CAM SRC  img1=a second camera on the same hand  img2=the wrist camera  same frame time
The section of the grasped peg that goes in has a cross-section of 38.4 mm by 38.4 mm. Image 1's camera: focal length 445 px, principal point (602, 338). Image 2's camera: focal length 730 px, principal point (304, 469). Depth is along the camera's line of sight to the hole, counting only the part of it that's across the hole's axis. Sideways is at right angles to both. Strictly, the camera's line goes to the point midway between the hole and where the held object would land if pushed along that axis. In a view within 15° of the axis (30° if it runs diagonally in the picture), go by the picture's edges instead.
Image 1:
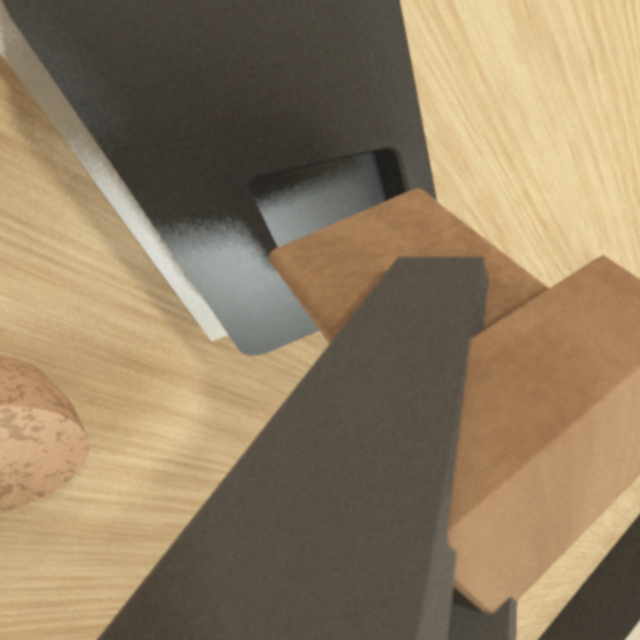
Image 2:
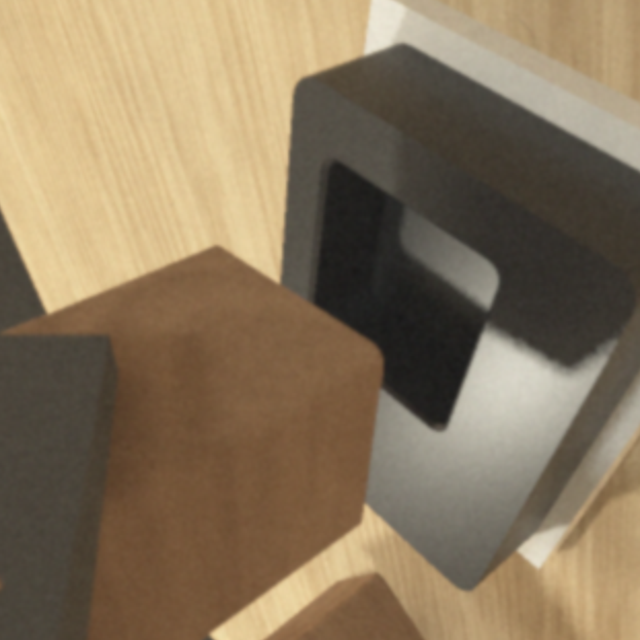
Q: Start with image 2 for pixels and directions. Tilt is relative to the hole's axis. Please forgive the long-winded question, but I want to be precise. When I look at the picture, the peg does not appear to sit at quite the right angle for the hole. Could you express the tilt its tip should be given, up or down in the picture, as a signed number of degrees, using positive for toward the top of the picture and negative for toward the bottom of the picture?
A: +2°
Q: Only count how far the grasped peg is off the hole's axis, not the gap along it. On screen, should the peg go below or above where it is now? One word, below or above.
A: above
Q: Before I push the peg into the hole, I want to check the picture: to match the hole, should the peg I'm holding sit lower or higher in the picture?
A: higher
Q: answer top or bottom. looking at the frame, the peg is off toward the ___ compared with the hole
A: bottom
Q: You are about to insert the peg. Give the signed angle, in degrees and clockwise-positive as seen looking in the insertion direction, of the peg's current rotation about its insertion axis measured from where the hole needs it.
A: -7°
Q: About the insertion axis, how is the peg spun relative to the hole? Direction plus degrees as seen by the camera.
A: CCW 7°
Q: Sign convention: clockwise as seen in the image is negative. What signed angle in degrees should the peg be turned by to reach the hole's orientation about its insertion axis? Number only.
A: -7
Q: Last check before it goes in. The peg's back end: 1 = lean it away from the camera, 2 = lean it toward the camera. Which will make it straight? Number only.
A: 1
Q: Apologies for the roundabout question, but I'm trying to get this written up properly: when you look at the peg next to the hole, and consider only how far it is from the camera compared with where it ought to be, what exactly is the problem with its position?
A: It's too close to the camera
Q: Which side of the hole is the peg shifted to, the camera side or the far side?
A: The camera side, 3 mm.
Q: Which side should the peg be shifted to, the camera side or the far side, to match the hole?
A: The far side, 3 mm.
